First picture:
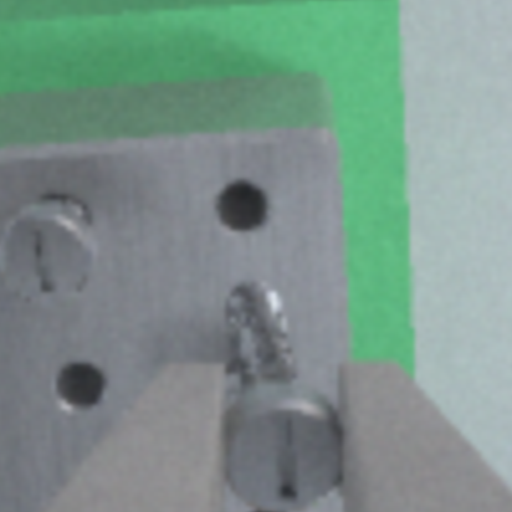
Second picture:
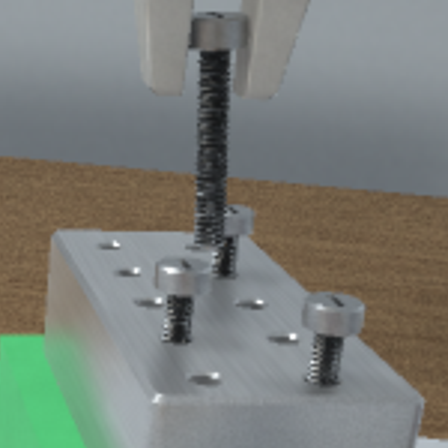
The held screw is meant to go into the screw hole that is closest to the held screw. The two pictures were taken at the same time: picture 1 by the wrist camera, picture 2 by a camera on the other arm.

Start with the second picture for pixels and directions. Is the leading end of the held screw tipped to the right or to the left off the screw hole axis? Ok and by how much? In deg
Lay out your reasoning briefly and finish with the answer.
Leading end at (209, 244)
30 mm back along its center line: (214, 76)
If it were straight, that would be at (229, 76)
The difference has a component of 15.2 px to the left
At about 5.76 px/mm, that's 15.2 / 5.76 = 2.6 mm
Its tail end leans asin(2.6 / 30) = 5° that way, so its leading end points to the right
So: right, 5 degrees
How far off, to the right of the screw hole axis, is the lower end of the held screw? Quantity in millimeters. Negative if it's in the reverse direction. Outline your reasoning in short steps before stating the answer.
Leading end at (209, 244), screw hole at (205, 378)
Gap along the axis ≈ 25.0 mm
Pushed straight in, it lands at (194, 371)
Its miss has a component of 12.2 px to the left
Scale that way ≈ 5.28 px/mm
Offset = 12.2 / 5.28 = 2.3 mm
So: -2.3
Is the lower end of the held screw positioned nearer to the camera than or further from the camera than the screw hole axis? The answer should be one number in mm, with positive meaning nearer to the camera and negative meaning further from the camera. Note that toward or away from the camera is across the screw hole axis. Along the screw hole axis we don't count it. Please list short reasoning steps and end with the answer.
The second picture: leading end at (209, 244), screw hole at (205, 378)
The first picture: leading end at (251, 303), screw hole at (241, 208)
Let g be the gap along the axis, d the offset away from the second picture's camera, and s the offset to the right in the second picture
s ≈ -2.3 mm
In the second picture it looks 24.5 mm out along the axis: 0.94 g + 0.34 d = 24.5
In the first picture it looks 10.6 mm out along the axis: 0.29 g + 0.94 d - 0.16 s = 10.6
Solving: g = 24.9 mm, d = 3.2 mm
So: -3.2
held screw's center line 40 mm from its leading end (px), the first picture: (284, 459)
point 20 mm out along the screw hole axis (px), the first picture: (238, 259)
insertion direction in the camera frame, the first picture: [0.01, -0.32, 0.95]
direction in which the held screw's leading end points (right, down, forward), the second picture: [0.04, 0.91, 0.41]
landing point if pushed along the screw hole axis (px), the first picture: (254, 234)
